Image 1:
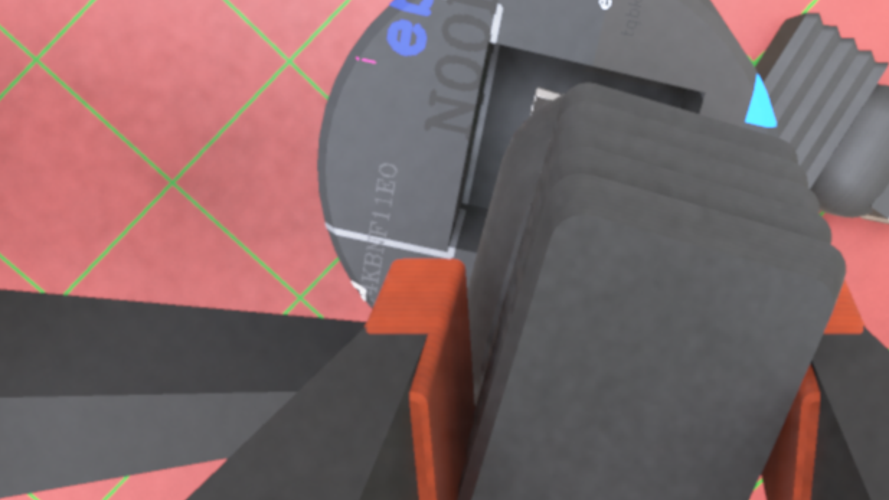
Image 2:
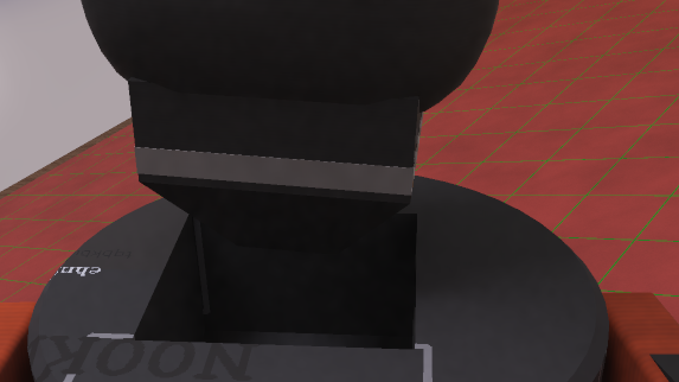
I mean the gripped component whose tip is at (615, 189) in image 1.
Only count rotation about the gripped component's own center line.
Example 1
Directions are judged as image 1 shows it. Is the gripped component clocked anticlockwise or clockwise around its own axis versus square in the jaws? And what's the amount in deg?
17 deg clockwise

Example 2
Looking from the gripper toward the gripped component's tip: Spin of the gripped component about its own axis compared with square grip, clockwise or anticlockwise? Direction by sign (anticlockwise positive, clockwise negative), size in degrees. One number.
-17
